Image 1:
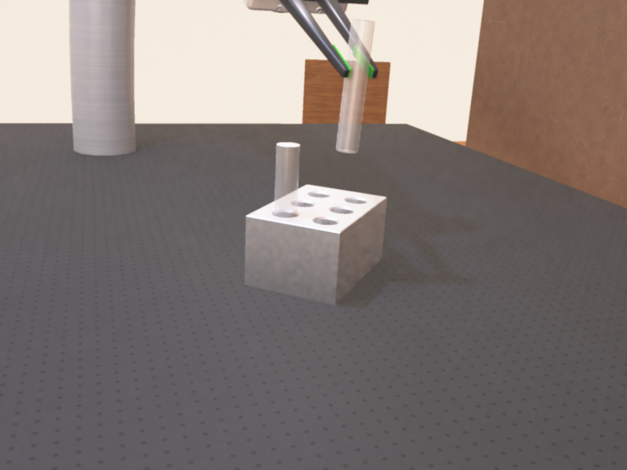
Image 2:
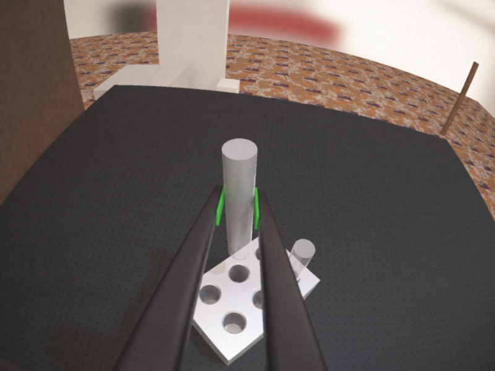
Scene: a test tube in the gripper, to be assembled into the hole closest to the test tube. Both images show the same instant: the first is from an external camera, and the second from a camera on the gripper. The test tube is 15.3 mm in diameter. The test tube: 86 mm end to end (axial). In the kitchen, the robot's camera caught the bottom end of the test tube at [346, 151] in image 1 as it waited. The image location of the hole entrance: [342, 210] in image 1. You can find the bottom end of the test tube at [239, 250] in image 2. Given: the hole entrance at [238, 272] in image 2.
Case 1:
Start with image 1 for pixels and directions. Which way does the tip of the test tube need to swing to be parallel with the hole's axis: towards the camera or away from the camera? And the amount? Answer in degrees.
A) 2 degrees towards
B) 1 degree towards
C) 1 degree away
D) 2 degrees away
D
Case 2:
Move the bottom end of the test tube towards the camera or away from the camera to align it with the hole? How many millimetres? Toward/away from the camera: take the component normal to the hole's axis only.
Towards, 3.1 mm
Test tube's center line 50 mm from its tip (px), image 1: [356, 77]
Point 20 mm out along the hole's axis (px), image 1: [344, 182]
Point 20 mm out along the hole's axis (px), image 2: [240, 261]
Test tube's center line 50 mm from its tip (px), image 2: [239, 203]
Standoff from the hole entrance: 41.6 mm
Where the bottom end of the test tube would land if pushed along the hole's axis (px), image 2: [236, 275]
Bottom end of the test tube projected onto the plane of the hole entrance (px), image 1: [342, 208]
